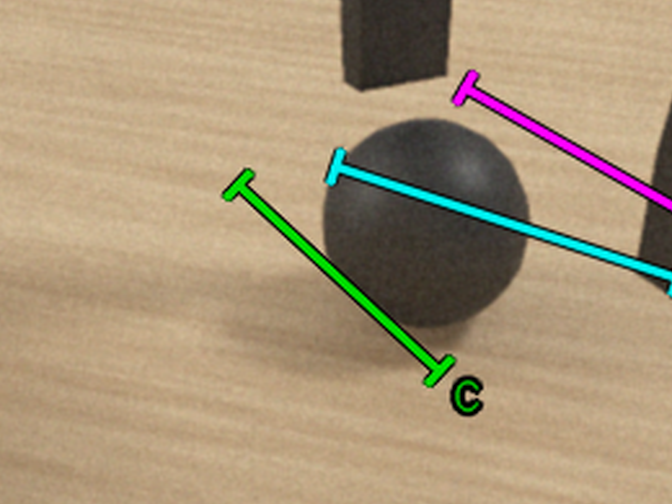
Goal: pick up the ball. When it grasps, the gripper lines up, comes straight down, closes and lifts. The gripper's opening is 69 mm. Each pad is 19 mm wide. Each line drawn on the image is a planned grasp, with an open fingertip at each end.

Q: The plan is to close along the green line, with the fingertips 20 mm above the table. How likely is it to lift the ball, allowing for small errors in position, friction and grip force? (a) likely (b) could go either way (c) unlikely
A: c
